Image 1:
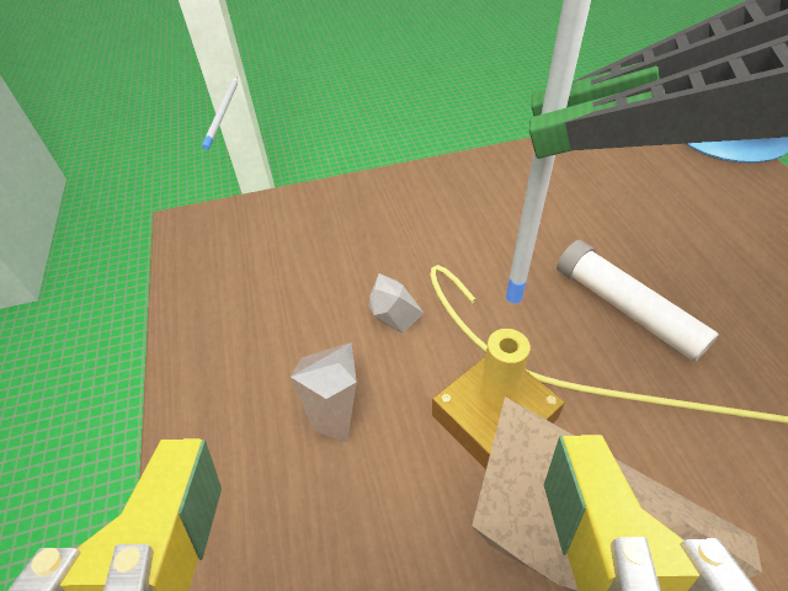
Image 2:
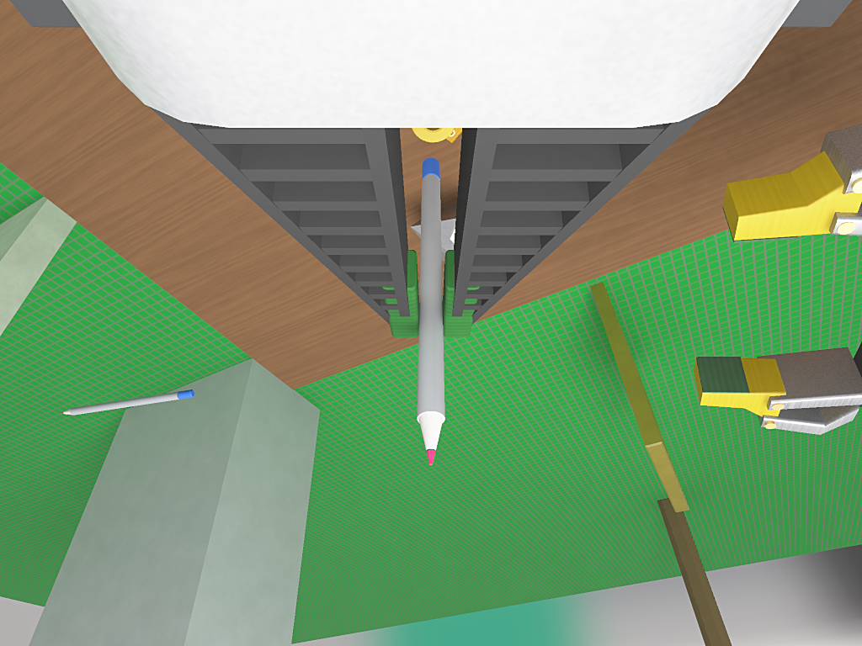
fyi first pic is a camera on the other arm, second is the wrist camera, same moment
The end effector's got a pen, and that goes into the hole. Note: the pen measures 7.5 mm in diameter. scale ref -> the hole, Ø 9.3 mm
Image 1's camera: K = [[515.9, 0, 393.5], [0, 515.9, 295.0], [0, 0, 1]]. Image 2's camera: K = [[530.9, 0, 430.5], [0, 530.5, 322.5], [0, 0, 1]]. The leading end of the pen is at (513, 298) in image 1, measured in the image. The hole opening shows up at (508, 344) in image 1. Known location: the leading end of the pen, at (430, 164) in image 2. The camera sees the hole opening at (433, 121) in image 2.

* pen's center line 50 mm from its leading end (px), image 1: (532, 212)
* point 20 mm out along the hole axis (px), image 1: (514, 320)
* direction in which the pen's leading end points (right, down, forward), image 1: [0.03, 0.68, 0.74]
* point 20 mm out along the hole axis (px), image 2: (435, 144)
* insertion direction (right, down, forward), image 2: [-0.04, -0.74, 0.67]
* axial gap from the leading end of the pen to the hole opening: 33 mm
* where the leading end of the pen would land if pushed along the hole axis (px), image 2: (428, 126)
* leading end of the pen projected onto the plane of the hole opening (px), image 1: (504, 340)

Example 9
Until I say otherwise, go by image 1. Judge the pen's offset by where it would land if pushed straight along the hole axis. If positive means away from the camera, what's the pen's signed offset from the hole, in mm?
+2 mm

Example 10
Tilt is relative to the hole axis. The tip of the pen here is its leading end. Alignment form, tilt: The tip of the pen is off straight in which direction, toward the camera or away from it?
The tip is off straight by 2° toward the camera.

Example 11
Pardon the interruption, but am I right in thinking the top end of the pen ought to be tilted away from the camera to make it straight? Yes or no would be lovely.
No

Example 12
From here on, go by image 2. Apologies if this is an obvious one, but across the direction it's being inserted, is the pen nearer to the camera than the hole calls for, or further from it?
further

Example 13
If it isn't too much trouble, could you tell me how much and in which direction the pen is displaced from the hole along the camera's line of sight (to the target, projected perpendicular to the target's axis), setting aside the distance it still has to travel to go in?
2 mm away from the camera

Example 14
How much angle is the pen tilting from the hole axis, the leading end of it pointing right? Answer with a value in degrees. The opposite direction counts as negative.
2

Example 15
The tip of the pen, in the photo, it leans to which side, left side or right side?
right
